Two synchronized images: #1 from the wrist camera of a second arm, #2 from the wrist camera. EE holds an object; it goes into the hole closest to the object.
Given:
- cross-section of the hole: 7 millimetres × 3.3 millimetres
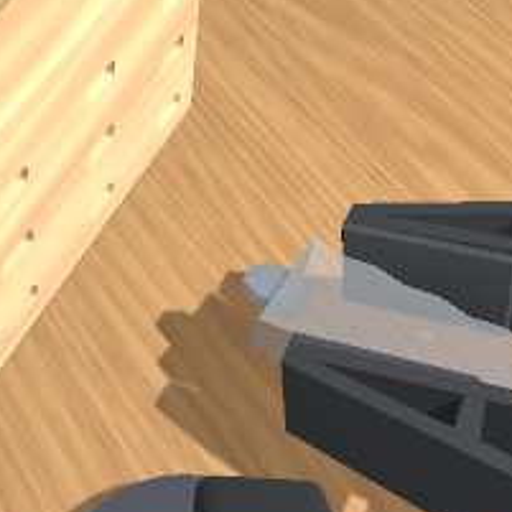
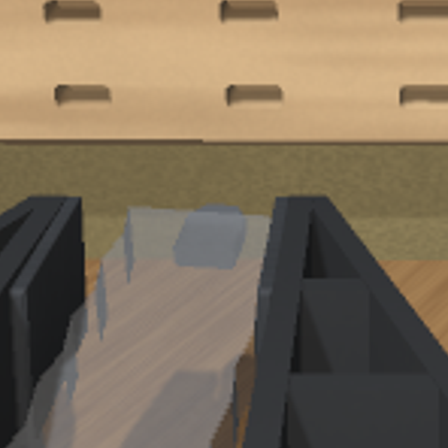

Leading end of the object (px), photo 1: (248, 274)
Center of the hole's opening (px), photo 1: (101, 202)
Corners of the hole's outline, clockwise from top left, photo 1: (113, 178), (113, 194), (89, 226), (89, 211)
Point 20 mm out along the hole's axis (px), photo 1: (229, 255)
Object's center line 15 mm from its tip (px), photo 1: (347, 324)
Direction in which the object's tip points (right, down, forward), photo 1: [-0.84, -0.43, 0.31]
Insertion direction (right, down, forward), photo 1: [-0.88, -0.37, 0.29]
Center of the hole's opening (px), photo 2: (254, 96)
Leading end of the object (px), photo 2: (222, 210)
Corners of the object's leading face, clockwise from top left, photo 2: (205, 203), (239, 206), (240, 218), (206, 215)
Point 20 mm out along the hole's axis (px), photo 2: (229, 180)
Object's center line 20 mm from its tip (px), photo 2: (174, 328)
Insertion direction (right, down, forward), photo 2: [0.06, -0.39, 0.92]
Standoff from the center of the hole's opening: 23.1 mm
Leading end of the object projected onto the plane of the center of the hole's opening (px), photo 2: (252, 110)
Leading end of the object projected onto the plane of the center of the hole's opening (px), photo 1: (100, 212)

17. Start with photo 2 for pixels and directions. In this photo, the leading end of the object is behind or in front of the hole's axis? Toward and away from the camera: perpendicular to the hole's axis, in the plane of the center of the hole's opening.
Behind

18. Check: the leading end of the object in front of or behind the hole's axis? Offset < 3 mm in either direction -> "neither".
neither

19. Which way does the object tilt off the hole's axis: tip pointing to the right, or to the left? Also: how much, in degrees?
3° right

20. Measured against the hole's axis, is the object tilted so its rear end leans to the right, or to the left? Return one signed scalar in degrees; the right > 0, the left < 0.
-3

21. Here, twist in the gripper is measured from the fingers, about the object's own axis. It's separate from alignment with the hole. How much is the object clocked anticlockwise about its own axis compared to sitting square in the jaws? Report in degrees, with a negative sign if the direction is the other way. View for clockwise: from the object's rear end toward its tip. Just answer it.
0

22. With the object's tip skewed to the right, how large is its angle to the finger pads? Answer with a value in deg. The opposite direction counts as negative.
7

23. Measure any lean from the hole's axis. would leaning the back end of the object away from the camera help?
no

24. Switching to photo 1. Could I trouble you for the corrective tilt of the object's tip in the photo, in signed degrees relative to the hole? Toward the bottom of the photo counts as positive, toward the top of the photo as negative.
+4°

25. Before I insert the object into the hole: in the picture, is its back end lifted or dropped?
Dropped

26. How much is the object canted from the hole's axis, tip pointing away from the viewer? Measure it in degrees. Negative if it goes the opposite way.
1
